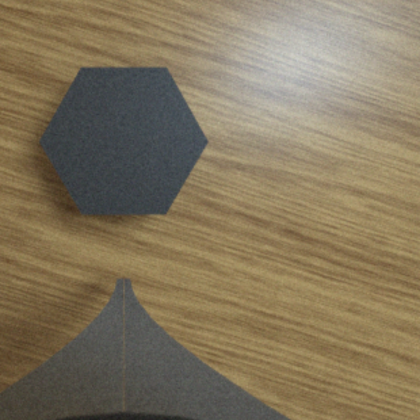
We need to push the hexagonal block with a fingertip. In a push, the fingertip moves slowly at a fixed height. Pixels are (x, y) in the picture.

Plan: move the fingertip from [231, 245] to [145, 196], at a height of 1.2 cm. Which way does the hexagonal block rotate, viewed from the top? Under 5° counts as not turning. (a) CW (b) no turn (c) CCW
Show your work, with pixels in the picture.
In the picture, it goes mostly left.
The center of mass is at [123, 143].
The push's line passes below the center of mass.
Pushing left, below the center of mass, turns it clockwise.
Answer: a
